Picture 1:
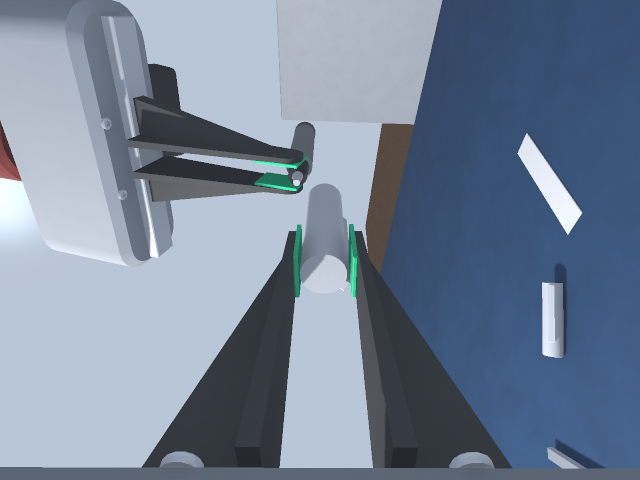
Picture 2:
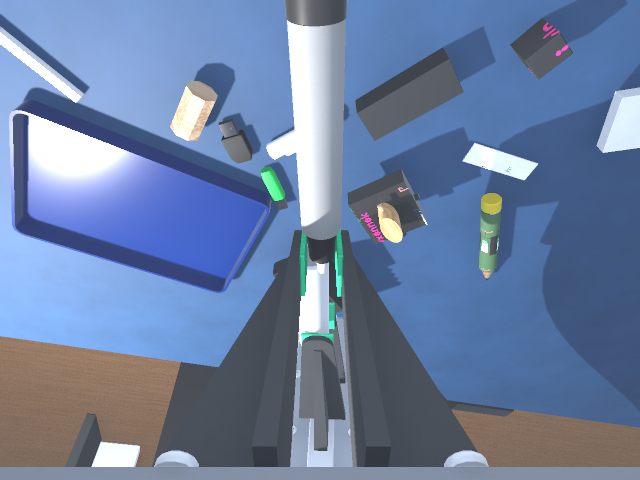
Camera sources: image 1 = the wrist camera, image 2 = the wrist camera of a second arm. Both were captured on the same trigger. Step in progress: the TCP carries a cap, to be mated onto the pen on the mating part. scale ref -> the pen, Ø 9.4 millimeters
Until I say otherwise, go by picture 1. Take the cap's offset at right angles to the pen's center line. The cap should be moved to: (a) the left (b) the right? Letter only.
a
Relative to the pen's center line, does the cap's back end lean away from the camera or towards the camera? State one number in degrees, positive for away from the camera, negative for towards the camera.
0
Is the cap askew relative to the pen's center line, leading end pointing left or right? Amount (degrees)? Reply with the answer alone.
0 deg
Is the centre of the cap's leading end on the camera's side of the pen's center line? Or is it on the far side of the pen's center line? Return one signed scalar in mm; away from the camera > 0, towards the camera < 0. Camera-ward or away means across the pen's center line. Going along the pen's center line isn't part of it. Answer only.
4
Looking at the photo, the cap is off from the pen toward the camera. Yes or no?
No
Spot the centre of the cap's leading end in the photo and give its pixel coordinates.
(324, 199)
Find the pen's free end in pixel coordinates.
(296, 182)
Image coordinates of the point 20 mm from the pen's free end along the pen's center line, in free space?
(293, 202)
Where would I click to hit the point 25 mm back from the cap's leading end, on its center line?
(324, 226)
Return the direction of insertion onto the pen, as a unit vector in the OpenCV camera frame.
[0.01, -0.48, 0.88]
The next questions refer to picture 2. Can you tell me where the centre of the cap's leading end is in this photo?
(310, 256)
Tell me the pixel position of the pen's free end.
(322, 270)
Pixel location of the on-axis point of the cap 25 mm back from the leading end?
(312, 297)
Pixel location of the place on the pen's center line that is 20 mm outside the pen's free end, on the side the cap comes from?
(323, 305)
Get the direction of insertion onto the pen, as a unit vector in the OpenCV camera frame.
[-0.02, -0.72, -0.69]
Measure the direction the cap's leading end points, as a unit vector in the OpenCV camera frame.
[-0.01, -0.73, -0.69]
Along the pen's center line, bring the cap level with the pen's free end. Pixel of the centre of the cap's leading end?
(309, 245)
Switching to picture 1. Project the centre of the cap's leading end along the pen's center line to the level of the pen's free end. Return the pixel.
(324, 193)
